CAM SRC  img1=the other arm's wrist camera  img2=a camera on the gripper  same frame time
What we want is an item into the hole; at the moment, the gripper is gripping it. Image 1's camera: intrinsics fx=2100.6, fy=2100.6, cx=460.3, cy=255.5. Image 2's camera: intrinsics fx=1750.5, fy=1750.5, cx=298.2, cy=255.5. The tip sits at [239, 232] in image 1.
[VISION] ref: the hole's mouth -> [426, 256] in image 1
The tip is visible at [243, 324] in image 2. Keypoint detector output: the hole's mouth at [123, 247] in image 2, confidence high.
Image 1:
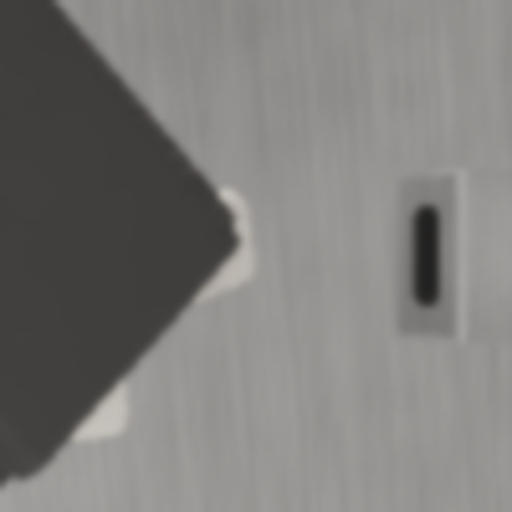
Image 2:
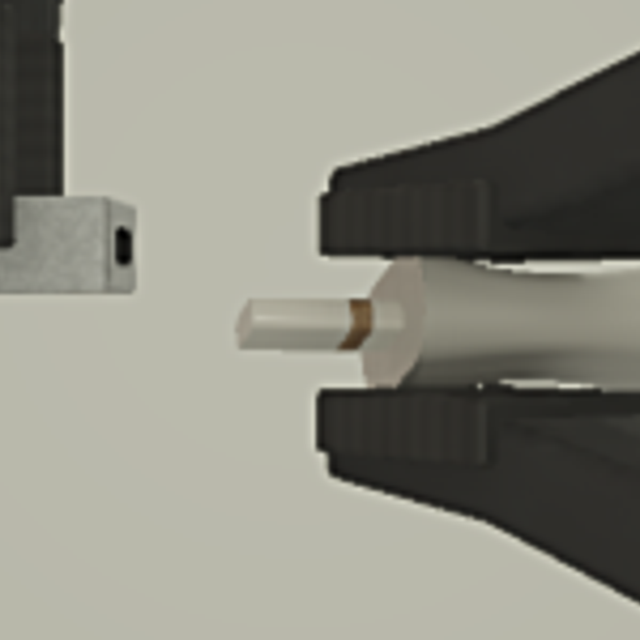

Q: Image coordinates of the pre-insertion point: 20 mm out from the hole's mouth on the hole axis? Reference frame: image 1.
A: [156, 256]

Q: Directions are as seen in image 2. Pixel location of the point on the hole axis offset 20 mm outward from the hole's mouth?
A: [360, 248]

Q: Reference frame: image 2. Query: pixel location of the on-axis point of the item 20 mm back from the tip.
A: [471, 327]

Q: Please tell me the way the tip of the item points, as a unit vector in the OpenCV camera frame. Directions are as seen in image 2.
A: [-0.97, -0.02, -0.26]

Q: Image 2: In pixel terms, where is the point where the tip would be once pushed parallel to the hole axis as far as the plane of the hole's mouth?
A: [118, 323]

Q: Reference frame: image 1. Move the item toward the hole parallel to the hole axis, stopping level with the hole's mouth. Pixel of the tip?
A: [372, 233]

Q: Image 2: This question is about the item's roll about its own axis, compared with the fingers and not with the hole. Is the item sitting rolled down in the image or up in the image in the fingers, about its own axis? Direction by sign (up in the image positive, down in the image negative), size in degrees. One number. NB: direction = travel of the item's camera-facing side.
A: 22

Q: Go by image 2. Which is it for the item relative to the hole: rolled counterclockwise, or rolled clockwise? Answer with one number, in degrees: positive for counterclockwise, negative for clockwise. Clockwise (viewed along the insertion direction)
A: -22

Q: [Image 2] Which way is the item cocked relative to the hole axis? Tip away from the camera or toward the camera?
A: Toward

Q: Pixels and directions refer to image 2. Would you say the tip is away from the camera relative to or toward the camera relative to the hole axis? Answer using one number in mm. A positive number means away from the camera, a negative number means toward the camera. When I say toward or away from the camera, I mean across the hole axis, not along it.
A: -1.6

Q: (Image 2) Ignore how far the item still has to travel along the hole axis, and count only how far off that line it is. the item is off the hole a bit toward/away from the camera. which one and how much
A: toward, 1.6 mm

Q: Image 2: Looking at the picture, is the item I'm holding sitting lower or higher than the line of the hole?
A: lower

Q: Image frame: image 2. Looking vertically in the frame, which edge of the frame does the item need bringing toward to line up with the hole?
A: The top edge
